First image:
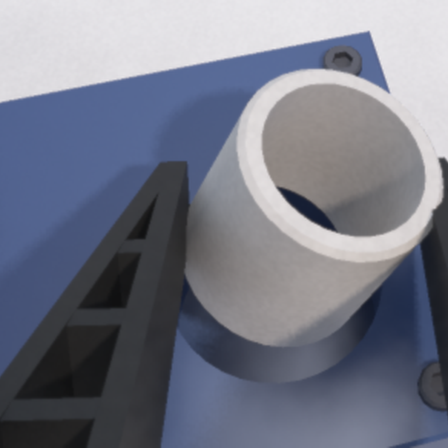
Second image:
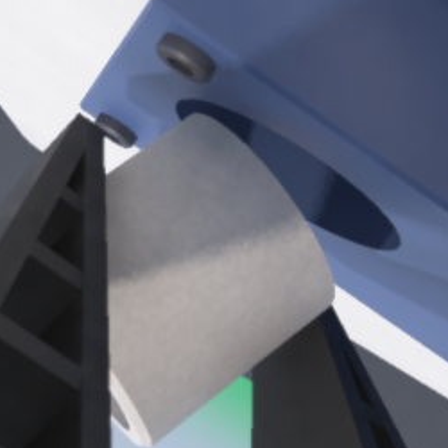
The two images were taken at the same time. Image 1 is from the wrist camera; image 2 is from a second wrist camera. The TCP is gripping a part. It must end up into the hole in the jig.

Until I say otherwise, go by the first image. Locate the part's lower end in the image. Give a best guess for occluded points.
(274, 253)

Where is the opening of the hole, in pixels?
(275, 276)

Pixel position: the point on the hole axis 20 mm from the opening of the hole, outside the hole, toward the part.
(270, 201)

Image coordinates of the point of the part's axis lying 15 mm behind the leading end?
(318, 193)

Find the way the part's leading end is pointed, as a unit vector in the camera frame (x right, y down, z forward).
[-0.37, 0.59, 0.72]

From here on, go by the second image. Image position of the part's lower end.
(258, 210)

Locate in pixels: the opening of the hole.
(285, 176)

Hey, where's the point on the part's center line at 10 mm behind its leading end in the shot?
(179, 269)

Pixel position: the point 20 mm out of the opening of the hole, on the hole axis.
(176, 346)

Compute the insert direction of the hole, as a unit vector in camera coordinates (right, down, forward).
[0.54, -0.80, 0.28]

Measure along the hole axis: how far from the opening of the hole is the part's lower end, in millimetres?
4.3 mm

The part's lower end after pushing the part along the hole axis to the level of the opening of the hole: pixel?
(280, 175)

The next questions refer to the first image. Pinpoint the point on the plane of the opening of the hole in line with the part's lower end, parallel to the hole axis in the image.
(275, 267)

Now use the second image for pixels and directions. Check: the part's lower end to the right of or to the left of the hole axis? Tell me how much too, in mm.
Left, 0.5 mm

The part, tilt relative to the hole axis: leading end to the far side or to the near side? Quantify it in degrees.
Far side, 5 degrees

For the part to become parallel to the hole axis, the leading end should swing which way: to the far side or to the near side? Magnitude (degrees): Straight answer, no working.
Near side, 5 degrees

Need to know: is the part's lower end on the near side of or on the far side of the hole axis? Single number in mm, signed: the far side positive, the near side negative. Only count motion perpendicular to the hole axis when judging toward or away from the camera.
1.0

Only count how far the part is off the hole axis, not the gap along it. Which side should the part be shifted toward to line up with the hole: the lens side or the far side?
the lens side

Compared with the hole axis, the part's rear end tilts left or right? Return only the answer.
Left

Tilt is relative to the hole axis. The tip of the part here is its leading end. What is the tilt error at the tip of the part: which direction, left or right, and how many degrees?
Right, 20°

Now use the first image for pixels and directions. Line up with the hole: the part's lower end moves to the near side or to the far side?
Near side
